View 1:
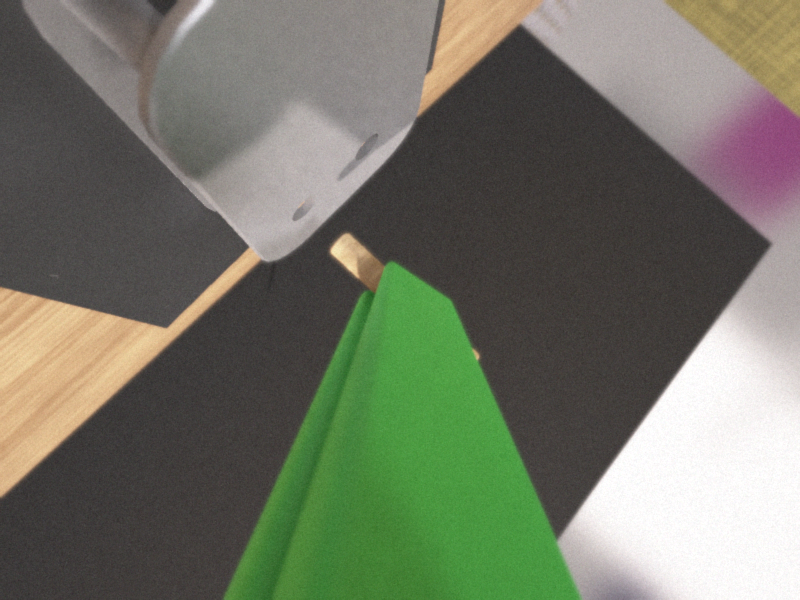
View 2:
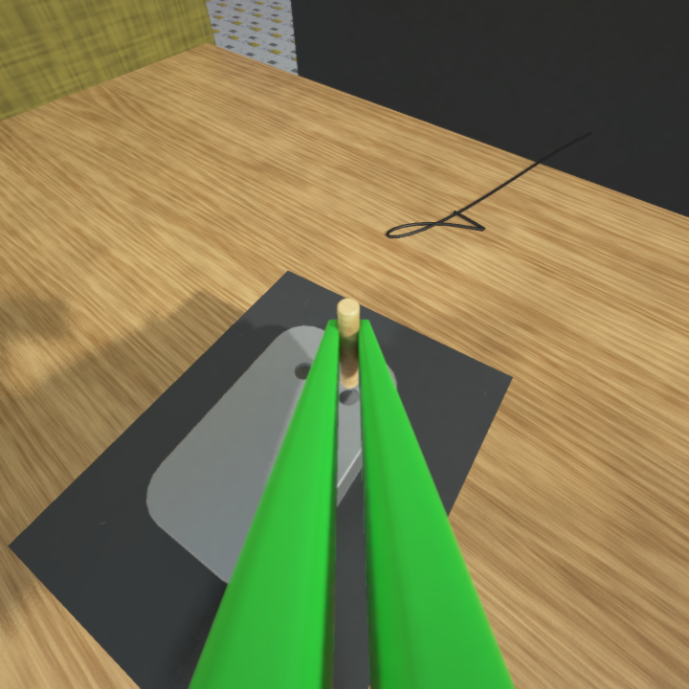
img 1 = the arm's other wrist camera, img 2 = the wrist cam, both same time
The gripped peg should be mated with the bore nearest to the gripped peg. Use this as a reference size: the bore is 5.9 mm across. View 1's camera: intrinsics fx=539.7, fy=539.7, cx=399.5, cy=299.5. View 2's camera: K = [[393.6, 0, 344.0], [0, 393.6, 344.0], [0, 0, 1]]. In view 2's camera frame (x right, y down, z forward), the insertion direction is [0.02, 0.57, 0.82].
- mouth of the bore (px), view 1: [304, 208]
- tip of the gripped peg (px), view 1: [338, 242]
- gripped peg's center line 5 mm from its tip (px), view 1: [359, 261]
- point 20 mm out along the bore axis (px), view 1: [389, 286]
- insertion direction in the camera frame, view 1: [-0.73, -0.68, 0.06]
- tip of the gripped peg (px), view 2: [349, 381]
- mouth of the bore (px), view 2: [348, 396]
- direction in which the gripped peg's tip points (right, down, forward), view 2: [0.02, 0.57, 0.82]
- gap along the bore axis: 8 mm
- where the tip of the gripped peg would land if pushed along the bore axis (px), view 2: [349, 396]
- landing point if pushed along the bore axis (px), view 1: [303, 209]

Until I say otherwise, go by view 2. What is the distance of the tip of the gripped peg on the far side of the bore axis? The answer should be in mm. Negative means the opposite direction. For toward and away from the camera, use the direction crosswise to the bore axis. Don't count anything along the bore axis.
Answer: 0

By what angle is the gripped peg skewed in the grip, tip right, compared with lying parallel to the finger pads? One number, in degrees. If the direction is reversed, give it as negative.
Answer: 0
